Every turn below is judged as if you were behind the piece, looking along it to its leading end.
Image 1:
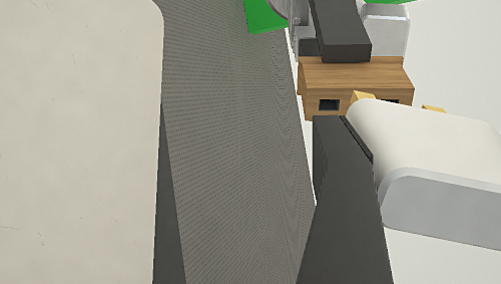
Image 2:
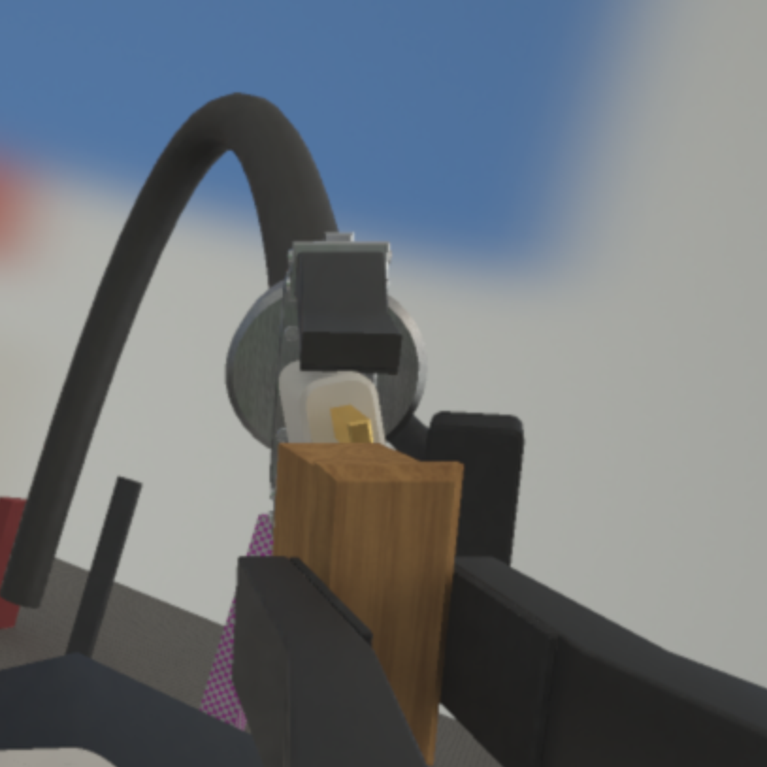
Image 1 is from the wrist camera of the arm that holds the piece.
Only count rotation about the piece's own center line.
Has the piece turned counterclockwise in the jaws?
no
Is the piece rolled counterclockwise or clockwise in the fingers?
clockwise
